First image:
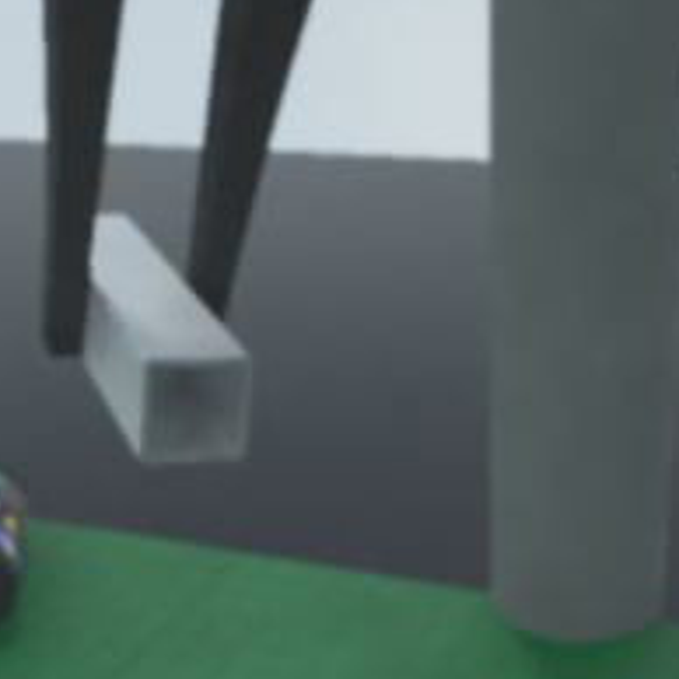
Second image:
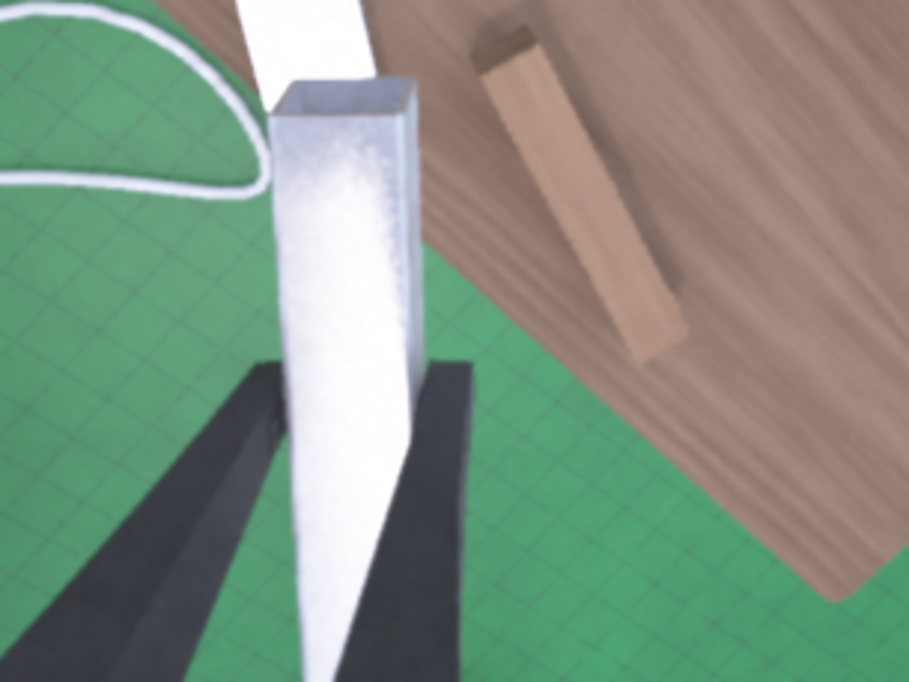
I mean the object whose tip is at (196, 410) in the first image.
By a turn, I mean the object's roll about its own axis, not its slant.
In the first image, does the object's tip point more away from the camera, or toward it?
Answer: Toward

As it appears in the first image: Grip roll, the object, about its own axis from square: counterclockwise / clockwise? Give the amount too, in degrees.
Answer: Counterclockwise, 4°
